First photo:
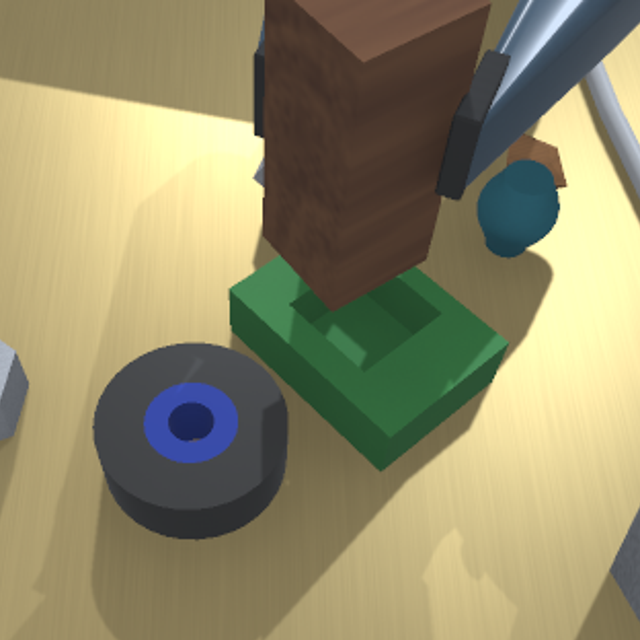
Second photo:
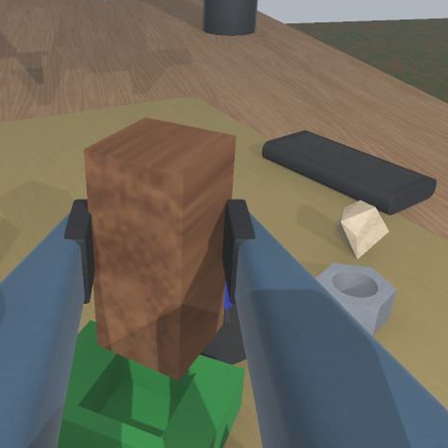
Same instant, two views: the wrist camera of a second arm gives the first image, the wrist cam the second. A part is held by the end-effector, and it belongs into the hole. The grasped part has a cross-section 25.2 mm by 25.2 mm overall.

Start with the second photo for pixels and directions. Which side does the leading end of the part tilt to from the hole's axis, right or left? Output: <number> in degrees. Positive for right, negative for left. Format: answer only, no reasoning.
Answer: 0.0
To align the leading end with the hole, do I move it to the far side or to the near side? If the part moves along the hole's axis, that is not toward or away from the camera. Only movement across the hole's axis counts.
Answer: Near side
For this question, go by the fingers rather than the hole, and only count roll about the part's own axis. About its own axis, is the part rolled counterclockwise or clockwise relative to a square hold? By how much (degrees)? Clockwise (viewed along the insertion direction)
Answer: Clockwise, 31.3°
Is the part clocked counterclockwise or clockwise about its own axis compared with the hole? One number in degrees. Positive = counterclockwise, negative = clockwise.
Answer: -6.4
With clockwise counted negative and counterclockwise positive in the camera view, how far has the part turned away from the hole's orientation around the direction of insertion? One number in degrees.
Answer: -6.4°
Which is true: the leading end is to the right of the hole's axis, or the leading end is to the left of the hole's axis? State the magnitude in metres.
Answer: Right, 0.0066 m
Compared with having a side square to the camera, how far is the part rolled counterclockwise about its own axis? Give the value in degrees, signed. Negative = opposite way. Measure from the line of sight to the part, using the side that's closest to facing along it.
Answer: -31.0
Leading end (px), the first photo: x=344, y=247
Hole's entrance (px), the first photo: x=365, y=308
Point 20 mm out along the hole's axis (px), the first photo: x=376, y=247
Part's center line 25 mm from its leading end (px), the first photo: x=356, y=153
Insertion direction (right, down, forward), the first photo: [-0.01, 0.46, 0.89]
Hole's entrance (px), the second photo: x=138, y=388
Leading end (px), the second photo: x=161, y=334
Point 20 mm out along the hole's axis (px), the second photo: x=137, y=335
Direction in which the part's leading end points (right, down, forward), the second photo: [0.00, 0.88, 0.48]
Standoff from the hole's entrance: 0.0188 m
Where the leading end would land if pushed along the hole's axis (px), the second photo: x=161, y=384
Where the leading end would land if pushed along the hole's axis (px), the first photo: x=336, y=305
